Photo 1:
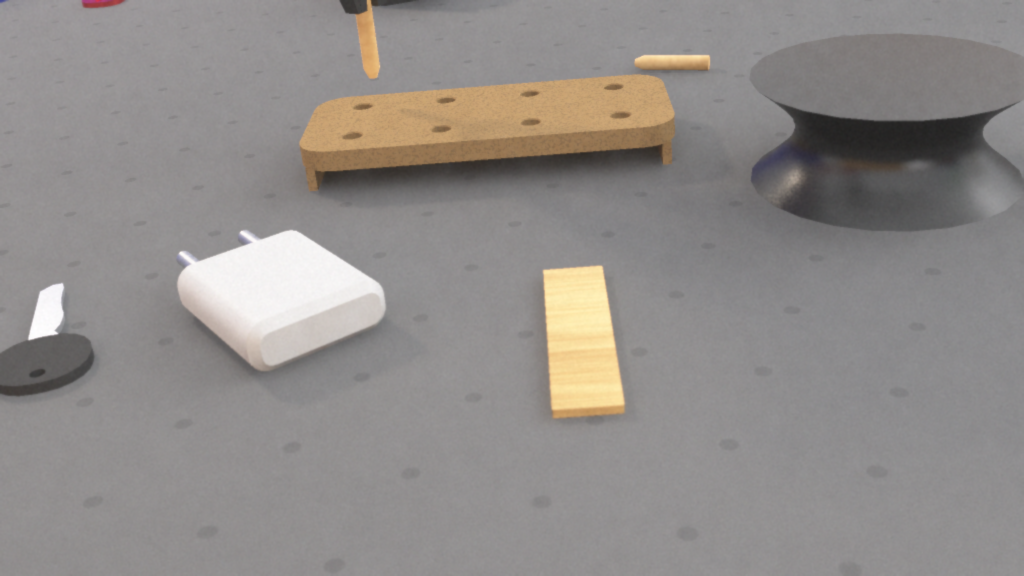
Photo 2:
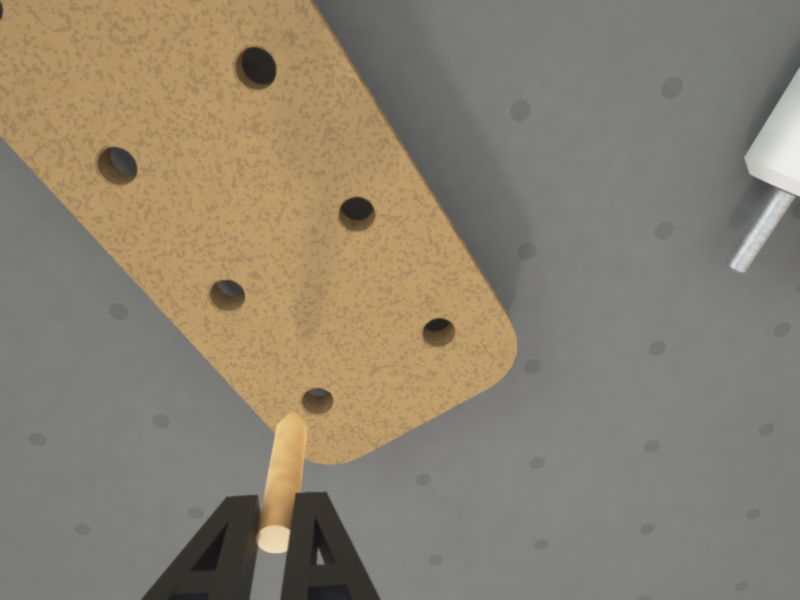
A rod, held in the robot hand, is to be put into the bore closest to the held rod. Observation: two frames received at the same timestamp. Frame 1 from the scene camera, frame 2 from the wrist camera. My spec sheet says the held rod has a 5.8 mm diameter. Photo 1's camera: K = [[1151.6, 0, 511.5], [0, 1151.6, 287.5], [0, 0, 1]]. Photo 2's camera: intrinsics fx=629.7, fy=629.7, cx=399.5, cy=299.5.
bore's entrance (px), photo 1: (362, 106)
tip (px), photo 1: (373, 77)
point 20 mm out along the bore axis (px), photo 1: (354, 51)
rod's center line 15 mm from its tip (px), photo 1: (367, 35)
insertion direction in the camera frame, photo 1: [0.08, 0.88, 0.46]
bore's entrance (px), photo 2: (317, 402)
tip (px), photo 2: (293, 418)
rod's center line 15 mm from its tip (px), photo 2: (285, 471)
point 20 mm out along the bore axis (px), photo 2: (311, 466)
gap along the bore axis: 10 mm
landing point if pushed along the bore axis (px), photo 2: (297, 389)
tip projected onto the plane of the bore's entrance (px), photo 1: (376, 103)
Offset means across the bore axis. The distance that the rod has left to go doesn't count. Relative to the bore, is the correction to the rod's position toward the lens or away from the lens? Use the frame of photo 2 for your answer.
Away from the lens
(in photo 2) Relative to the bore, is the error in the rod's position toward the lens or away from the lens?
Toward the lens
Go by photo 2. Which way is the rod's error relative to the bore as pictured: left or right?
Left
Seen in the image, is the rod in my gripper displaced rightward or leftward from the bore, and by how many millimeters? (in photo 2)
Leftward, 4 mm
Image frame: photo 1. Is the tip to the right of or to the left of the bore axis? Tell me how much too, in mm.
right, 5 mm
